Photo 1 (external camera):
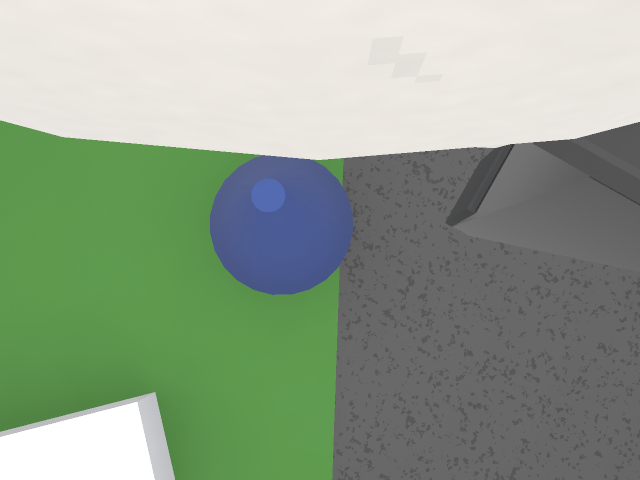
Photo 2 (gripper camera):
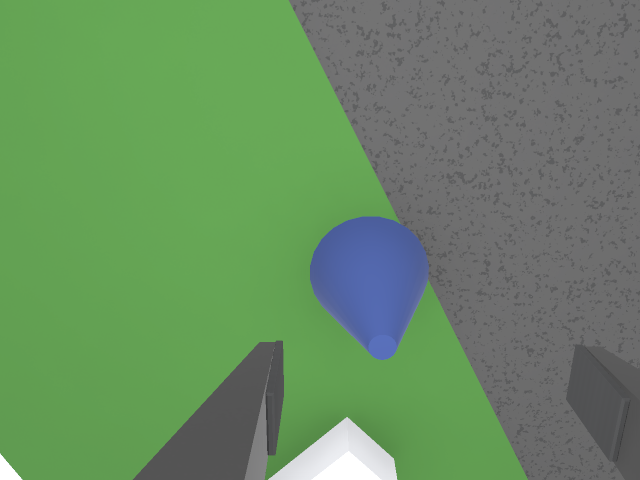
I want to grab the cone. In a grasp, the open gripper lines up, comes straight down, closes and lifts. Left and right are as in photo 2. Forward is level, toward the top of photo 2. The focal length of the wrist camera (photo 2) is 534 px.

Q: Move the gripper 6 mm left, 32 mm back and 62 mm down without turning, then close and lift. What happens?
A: It slips out as the fingers close.

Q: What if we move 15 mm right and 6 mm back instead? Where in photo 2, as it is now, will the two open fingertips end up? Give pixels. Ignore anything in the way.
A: (347, 391) and (630, 395)

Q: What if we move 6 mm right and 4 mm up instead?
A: (308, 377) and (604, 381)

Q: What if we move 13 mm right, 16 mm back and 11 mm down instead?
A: (338, 399) and (594, 403)
